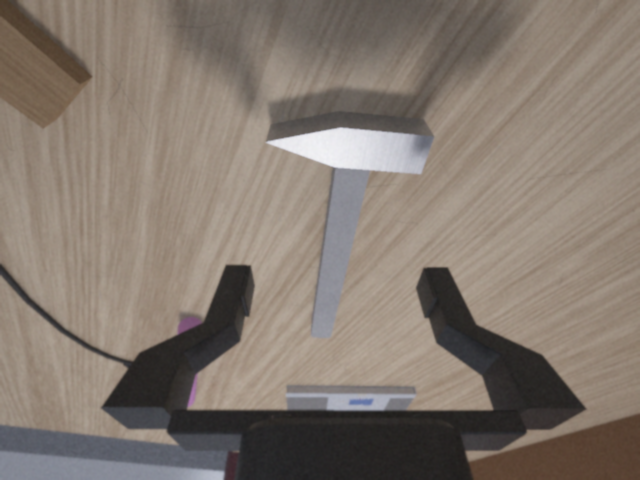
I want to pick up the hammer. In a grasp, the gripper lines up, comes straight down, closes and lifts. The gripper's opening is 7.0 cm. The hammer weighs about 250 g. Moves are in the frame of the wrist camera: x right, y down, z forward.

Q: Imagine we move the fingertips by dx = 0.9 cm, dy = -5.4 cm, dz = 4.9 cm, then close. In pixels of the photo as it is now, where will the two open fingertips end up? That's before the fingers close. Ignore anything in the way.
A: (287, 172) and (408, 174)

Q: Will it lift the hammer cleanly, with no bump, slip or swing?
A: Yes

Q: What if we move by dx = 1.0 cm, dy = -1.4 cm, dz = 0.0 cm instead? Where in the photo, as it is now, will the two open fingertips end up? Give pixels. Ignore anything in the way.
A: (277, 242) and (443, 244)

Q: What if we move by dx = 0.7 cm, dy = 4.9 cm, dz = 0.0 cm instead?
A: (269, 392) and (435, 392)
